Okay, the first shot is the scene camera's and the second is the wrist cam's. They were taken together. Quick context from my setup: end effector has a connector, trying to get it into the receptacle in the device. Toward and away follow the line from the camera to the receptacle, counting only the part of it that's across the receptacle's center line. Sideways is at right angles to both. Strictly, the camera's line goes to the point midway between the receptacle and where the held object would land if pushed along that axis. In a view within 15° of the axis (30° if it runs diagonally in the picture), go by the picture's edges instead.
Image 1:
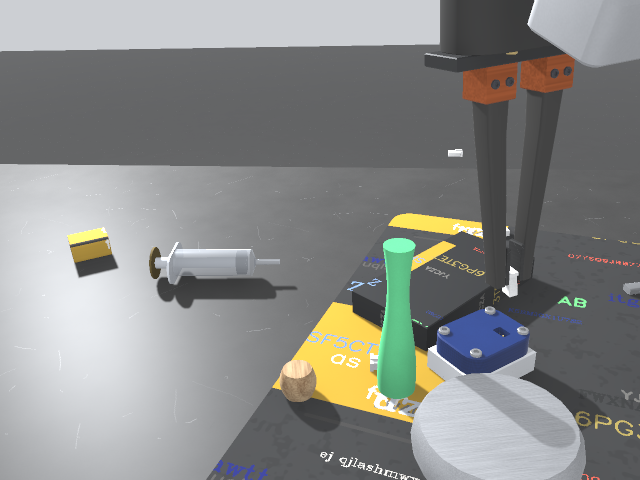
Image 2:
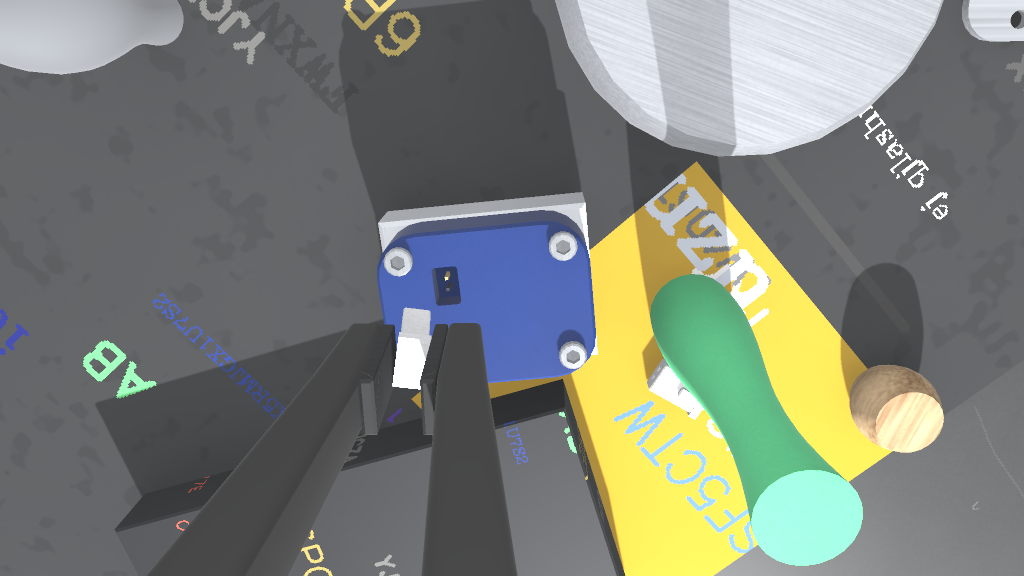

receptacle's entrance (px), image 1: x=501, y=331
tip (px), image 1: x=509, y=293
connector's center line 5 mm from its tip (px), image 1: x=509, y=285
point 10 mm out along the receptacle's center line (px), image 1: x=503, y=316
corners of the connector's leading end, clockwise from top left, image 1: x=501, y=291, x=510, y=288, x=518, y=295, x=509, y=297
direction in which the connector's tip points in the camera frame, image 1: [0.17, 0.89, 0.42]
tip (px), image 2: x=414, y=327
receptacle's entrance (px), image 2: x=446, y=286
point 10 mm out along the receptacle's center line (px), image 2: x=441, y=301
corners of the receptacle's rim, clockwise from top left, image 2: x=430, y=268, x=456, y=265, x=461, y=303, x=436, y=306
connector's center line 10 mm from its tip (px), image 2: x=412, y=351
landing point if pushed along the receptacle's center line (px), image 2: x=430, y=289
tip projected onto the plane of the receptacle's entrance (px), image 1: x=505, y=329
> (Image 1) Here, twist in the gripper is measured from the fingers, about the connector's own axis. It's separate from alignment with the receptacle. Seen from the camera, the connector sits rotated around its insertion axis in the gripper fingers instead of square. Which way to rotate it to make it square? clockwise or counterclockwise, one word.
counterclockwise
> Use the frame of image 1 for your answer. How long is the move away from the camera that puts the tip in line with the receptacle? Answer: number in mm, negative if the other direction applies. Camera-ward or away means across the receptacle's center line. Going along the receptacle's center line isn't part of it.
-2.8
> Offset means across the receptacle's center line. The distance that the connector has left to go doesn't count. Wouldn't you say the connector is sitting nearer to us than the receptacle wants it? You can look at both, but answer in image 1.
No
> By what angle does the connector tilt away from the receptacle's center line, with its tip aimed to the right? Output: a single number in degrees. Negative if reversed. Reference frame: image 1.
7
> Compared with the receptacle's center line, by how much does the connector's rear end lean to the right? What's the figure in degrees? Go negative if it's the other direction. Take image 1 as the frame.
-7
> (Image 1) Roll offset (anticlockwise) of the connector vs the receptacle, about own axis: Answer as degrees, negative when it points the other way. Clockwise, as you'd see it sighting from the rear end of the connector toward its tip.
-15
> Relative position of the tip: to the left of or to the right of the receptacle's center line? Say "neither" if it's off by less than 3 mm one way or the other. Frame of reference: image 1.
neither
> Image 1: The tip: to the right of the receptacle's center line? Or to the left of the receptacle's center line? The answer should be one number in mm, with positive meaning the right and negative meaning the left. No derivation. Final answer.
2.0
